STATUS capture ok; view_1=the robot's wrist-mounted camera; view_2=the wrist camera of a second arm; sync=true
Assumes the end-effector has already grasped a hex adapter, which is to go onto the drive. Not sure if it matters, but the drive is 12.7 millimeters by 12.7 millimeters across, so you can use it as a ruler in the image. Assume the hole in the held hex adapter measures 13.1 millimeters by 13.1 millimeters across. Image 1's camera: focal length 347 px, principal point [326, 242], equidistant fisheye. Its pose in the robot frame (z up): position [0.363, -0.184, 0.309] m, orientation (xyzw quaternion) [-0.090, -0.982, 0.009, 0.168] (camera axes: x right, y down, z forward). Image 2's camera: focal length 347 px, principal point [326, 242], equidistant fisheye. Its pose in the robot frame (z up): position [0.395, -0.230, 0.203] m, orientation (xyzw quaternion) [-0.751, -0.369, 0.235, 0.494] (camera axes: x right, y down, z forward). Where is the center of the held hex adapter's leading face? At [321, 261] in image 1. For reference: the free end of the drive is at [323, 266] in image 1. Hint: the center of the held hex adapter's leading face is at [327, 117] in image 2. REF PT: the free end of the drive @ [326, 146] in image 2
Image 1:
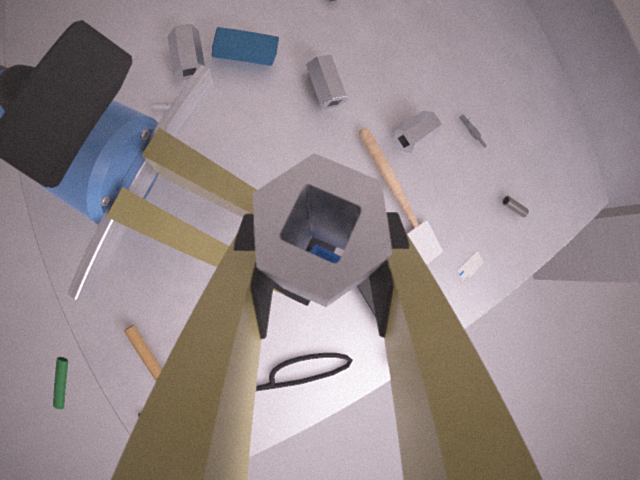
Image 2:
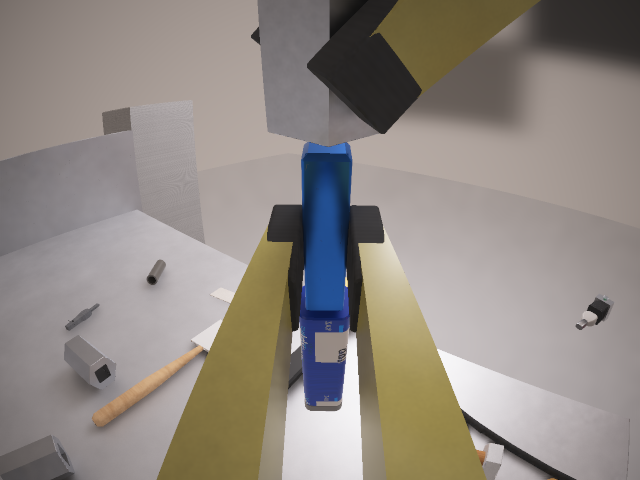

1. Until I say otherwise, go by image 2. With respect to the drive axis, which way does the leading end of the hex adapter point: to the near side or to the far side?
Far side
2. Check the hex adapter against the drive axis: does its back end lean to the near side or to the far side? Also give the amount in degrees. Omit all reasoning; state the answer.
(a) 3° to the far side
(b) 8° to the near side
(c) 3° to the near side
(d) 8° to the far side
b
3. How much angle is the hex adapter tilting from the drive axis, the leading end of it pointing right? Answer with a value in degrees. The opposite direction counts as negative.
1
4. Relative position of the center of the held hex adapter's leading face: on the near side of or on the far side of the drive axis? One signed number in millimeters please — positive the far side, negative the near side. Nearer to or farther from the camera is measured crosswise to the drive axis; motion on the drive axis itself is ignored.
-2.1
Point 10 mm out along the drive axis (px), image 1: [327, 263]
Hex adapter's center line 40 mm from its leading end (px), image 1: [321, 232]
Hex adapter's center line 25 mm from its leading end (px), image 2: [327, 16]
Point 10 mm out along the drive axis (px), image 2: [327, 109]
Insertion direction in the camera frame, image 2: [-0.01, 0.81, 0.59]
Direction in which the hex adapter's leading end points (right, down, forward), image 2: [0.00, 0.72, 0.70]
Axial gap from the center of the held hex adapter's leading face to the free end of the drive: 8.4 mm
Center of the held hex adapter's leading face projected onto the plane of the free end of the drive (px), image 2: [326, 149]
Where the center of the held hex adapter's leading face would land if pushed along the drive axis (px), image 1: [318, 263]
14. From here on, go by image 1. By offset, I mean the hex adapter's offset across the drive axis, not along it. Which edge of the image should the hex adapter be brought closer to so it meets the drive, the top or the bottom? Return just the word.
bottom
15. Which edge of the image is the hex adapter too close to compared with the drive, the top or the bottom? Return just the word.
top
